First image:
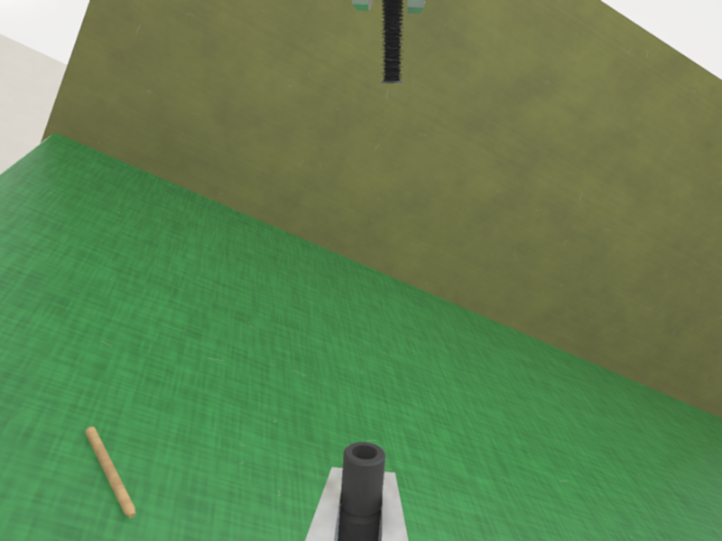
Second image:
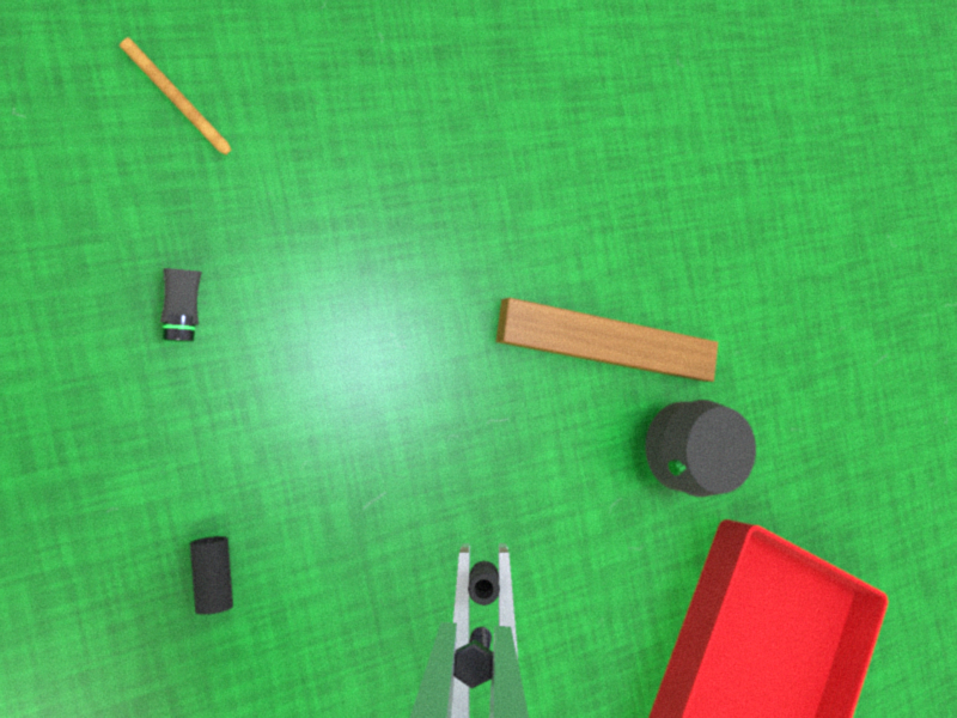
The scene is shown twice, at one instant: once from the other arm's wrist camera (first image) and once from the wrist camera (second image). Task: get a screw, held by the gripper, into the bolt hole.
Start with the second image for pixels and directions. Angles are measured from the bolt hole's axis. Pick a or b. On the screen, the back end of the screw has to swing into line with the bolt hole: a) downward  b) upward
b
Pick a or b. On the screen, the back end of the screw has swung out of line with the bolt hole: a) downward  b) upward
a
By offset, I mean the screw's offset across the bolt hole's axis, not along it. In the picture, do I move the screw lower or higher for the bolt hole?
Move it lower in the picture.
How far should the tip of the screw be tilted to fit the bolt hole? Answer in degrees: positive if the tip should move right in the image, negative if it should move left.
-4.0°
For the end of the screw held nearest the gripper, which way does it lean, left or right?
left
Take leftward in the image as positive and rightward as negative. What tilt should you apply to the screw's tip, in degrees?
4.0°
